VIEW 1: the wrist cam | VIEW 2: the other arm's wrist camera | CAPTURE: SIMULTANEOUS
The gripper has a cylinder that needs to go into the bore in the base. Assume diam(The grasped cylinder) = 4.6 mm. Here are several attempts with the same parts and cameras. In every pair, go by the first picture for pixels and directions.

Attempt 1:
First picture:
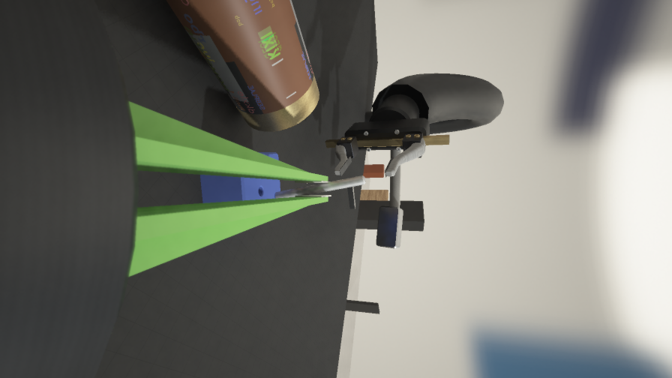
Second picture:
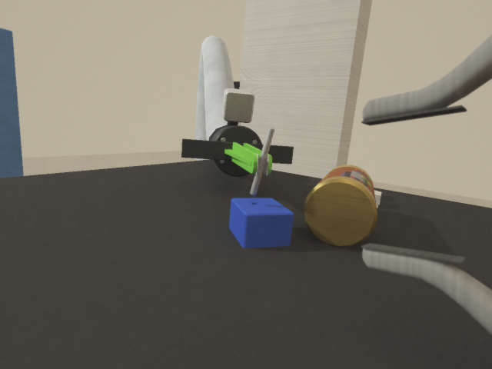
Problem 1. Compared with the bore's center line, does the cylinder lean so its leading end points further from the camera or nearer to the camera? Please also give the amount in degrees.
Nearer, 2°

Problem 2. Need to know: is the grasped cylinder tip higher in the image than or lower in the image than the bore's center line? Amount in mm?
Lower, 2.9 mm

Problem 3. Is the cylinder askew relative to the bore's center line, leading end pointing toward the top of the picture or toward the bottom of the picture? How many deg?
Down, 10°
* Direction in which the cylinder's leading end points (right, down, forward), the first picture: [-0.96, 0.18, 0.20]

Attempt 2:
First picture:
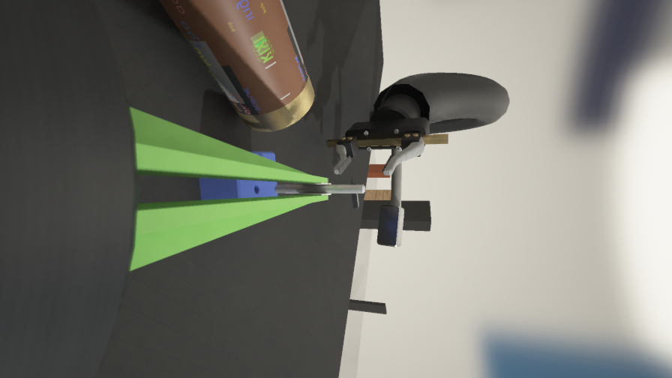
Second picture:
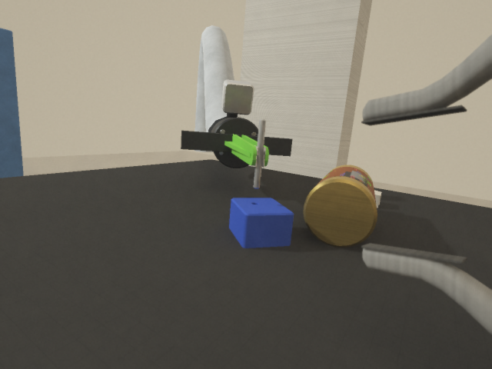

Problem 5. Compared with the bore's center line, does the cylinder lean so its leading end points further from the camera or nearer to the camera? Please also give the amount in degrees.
0°

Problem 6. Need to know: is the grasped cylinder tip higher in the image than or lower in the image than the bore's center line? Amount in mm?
0.0 mm

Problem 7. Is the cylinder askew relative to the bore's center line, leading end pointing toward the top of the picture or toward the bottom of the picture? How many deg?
0°
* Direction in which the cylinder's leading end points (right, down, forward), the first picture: [-0.96, 0.00, 0.26]

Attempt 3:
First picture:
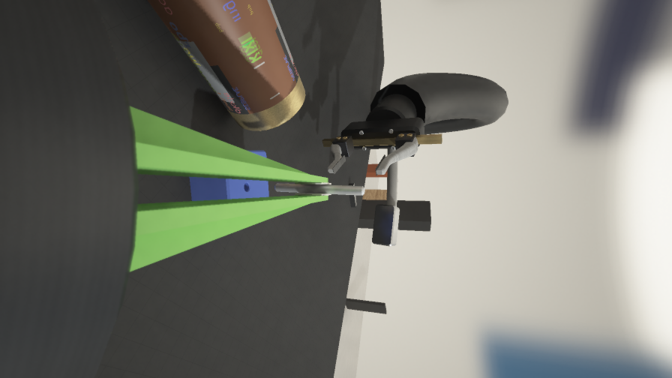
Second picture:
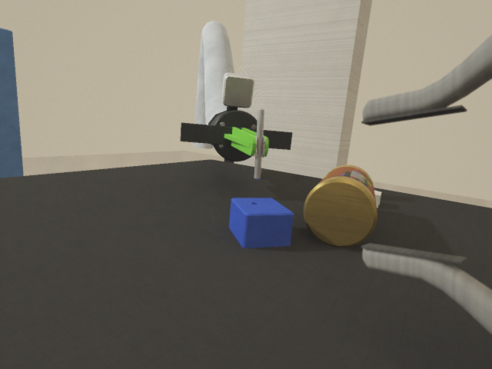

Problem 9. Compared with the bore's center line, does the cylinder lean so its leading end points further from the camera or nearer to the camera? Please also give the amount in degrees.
Further, 1°

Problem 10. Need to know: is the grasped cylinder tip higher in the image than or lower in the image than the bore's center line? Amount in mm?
0.0 mm

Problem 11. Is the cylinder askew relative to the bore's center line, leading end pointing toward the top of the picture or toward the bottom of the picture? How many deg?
Up, 2°
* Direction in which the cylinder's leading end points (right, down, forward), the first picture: [-0.96, -0.04, 0.29]
